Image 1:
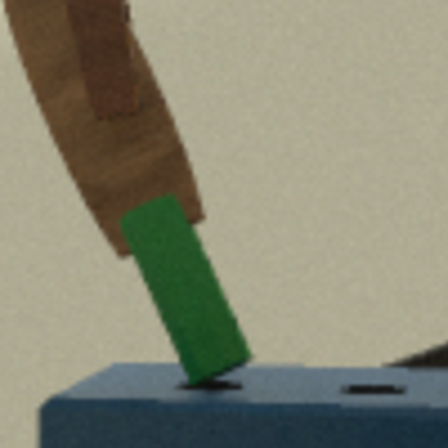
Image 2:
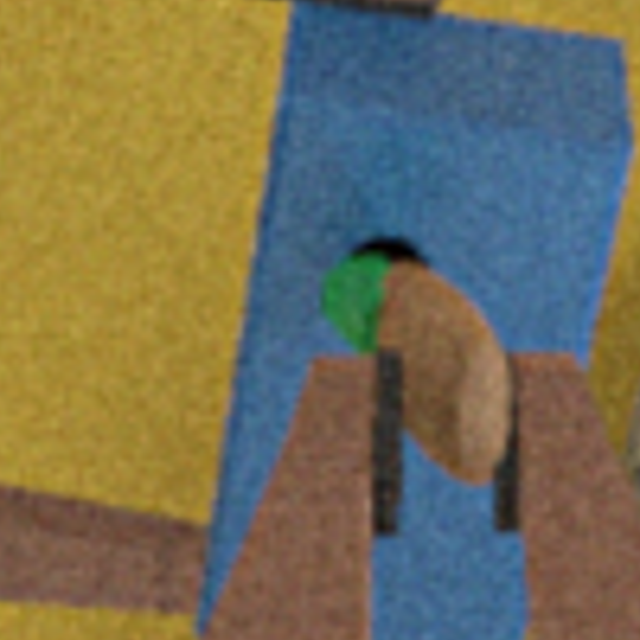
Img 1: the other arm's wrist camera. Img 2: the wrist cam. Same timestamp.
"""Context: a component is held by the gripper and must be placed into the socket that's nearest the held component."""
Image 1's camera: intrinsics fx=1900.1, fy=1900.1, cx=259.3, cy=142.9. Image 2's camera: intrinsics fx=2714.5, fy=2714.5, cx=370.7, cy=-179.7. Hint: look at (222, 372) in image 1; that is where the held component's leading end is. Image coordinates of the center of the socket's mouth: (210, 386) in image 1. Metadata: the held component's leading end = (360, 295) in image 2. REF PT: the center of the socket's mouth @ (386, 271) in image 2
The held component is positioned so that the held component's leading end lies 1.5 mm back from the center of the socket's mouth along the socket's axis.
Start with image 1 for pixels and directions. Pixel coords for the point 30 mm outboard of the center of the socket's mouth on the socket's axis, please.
(210, 45)
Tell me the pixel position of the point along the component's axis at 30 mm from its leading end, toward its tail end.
(86, 69)
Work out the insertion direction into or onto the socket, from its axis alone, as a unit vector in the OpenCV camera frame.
[0.00, 1.00, 0.01]
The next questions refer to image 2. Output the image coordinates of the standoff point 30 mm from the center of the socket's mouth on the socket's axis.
(373, 546)
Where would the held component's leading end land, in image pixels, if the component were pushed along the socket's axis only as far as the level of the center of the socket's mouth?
(360, 284)
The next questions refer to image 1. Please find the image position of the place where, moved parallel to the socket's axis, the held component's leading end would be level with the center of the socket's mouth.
(222, 389)
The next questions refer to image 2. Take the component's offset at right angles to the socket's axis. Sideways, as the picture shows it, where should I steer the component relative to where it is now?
Further right
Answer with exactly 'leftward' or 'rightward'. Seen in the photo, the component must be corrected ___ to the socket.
rightward
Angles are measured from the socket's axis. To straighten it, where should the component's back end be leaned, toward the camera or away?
It should be leaned away from the camera.
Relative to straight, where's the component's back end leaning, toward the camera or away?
It's leaning toward the camera.
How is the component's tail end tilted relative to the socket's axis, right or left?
Right
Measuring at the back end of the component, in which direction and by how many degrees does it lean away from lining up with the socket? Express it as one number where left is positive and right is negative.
-11°
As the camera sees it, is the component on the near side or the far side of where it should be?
the far side
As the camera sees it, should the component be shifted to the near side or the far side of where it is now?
the near side
